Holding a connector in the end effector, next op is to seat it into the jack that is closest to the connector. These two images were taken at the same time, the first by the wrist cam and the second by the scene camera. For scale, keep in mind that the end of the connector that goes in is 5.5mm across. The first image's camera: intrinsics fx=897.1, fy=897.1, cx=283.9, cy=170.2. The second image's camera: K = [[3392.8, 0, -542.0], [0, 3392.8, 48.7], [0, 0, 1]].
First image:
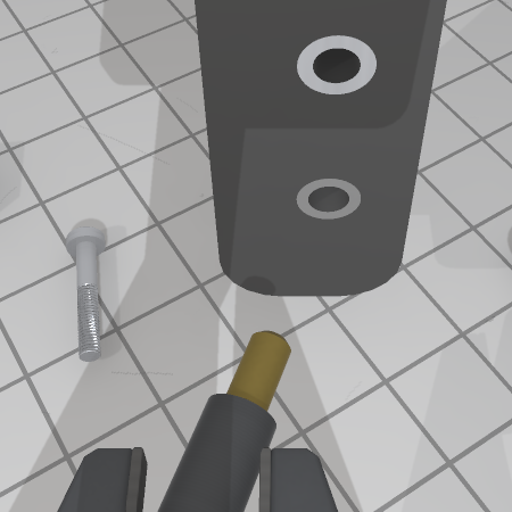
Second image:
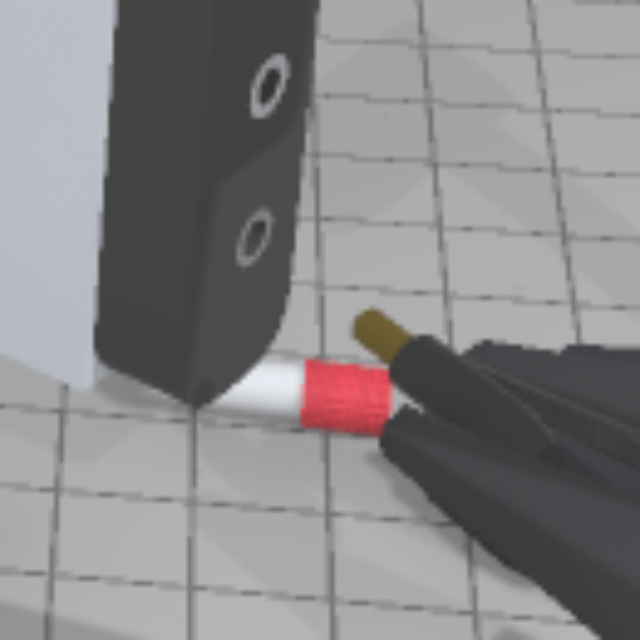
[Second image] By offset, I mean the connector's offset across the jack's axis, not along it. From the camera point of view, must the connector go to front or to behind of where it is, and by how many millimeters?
To behind, 6.0 mm

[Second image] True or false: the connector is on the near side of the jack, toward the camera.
True

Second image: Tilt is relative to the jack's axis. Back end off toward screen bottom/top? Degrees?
Toward screen bottom, 12°

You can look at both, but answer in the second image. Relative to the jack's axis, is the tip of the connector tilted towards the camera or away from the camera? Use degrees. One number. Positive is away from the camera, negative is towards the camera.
+16

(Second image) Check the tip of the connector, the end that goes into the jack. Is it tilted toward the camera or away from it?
Away from it

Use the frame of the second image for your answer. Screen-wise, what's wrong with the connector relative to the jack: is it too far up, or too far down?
It's too far down on the screen.

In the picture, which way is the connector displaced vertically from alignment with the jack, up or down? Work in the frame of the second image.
Down

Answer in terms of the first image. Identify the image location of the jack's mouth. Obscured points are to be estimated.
(328, 199)

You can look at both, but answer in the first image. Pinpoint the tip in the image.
(273, 339)

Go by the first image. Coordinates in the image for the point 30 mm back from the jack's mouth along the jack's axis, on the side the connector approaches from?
(336, 388)

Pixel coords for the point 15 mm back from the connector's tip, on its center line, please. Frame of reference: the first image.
(229, 443)

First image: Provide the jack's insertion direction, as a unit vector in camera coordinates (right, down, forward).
[0.00, -0.76, 0.65]

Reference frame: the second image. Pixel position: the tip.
(363, 322)

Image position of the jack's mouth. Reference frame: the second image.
(254, 237)

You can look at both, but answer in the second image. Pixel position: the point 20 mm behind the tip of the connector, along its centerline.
(458, 395)

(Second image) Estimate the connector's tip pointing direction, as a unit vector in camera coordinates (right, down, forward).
[-0.44, -0.44, 0.78]

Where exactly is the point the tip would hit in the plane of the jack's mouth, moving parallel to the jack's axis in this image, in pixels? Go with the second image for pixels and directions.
(224, 262)

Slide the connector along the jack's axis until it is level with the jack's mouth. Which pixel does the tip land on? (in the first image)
(274, 200)

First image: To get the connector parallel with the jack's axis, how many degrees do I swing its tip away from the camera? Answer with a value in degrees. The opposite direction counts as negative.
-1

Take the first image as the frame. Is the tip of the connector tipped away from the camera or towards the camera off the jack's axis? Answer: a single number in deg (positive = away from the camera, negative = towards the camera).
+1

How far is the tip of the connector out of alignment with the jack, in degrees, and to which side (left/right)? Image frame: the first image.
20 degrees, right
